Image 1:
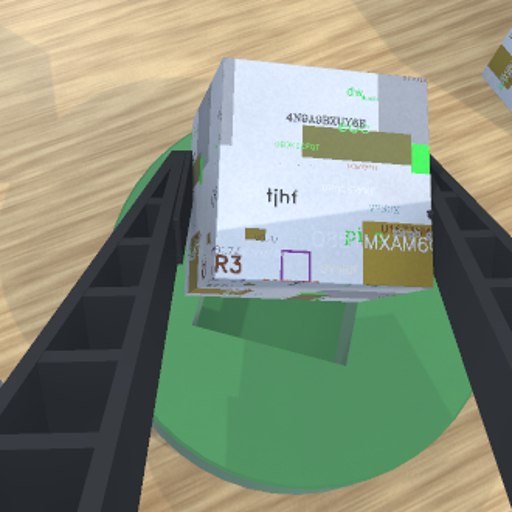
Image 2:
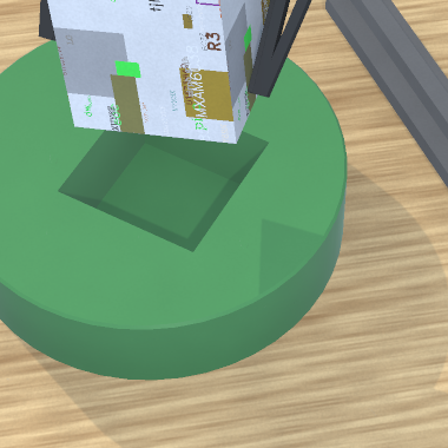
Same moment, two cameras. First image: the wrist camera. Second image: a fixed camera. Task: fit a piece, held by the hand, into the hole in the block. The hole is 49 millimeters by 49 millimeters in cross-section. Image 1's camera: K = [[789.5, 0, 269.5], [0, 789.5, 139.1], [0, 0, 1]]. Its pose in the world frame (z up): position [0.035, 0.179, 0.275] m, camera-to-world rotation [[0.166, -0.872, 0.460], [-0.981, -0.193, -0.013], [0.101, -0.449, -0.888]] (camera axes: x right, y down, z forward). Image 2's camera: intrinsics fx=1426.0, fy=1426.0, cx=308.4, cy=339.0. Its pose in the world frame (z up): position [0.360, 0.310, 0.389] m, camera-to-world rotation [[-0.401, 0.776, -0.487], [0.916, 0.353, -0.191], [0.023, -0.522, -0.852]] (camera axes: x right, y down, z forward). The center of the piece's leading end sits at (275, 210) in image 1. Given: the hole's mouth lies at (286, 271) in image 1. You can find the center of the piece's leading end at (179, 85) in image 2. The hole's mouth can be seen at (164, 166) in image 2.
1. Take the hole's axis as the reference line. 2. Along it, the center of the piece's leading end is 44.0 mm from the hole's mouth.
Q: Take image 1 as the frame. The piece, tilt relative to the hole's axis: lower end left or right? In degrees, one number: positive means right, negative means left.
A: -11
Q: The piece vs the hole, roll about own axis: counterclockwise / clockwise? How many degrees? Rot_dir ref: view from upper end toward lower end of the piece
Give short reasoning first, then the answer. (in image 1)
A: Across its lower end, its midline runs from (273, 298) to (276, 127)
Matched to the hole, that would run from (252, 295) to (296, 131)
So it's rolled about 14° counterclockwise
Answer: 14° counterclockwise
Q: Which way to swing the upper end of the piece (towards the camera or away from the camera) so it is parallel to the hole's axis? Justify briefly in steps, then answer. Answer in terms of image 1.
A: Lower end at (275, 210)
30 mm back along its center line: (304, 188)
If it were straight, that would be at (288, 164)
The difference has a component of 16.6 px towards the camera
At about 3.8 px/mm, that's 16.6 / 3.8 = 4.4 mm
Its upper end leans asin(4.4 / 30) = 8° that way, so its lower end points away from the camera
Answer: away
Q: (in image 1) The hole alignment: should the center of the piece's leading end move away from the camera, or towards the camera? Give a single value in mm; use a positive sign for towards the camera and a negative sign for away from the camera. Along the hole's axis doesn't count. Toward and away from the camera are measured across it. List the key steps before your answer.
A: Image 1: lower end at (275, 210), hole at (286, 271)
Image 2: lower end at (179, 85), hole at (164, 166)
Let g be the gap along the axis, d the offset away from image 1's camera, and s the offset to the right in image 1
s ≈ -8.9 mm
In image 1 it looks 14.0 mm out along the axis: 0.32 g + 0.95 d + 0.05 s = 14.0
In image 2 it looks 22.7 mm out along the axis: 0.62 g - 0.6 d + 0.5 s = 22.7
Solving: g = 44.1 mm, d = 0.3 mm
Answer: 0.3
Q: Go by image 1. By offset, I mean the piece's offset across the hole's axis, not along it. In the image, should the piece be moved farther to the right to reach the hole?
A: Yes
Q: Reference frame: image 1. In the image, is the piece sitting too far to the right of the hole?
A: No
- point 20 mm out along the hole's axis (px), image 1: (294, 251)
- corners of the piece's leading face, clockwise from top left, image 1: (192, 119), (357, 134), (358, 302), (184, 295)
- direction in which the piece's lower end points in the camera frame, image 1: [-0.23, 0.26, 0.94]
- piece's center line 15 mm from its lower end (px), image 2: (173, 41)
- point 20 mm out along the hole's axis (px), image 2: (160, 125)
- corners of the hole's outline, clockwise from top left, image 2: (138, 86), (269, 142), (193, 252), (57, 191)
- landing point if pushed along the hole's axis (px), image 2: (187, 179)
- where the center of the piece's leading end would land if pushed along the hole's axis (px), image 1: (260, 260)
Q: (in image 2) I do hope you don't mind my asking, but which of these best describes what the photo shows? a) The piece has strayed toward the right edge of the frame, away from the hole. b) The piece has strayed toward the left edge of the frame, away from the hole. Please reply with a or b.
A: a
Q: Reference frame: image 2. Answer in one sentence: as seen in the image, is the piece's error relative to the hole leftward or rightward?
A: Its error is rightward.
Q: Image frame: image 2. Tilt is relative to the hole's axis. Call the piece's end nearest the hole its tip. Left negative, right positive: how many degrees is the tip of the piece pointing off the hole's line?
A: 3°
